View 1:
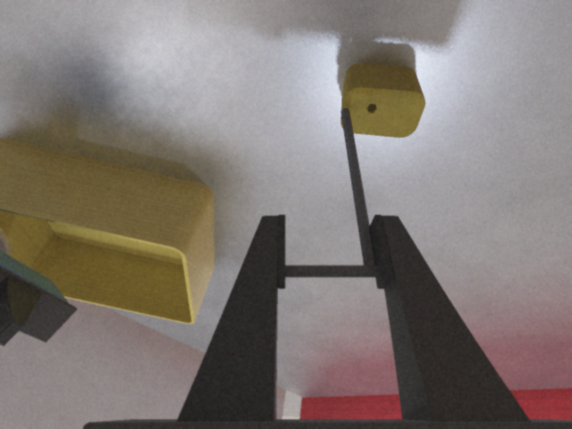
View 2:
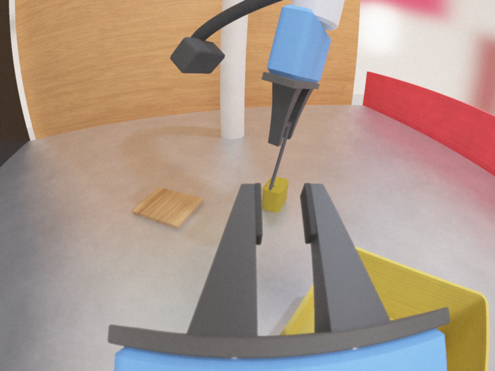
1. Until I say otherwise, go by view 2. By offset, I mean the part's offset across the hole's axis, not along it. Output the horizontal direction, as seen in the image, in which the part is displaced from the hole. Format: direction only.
left
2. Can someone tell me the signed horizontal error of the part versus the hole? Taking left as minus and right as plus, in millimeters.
-2.7 mm
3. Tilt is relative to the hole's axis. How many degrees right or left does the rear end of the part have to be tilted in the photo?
12.0° left.
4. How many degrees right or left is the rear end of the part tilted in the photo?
12.0° right.
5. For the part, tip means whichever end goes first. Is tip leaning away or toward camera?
toward
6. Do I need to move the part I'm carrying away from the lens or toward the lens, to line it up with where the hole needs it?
I need to move it away from the lens.
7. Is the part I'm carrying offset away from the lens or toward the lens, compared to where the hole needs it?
It's offset toward the lens.
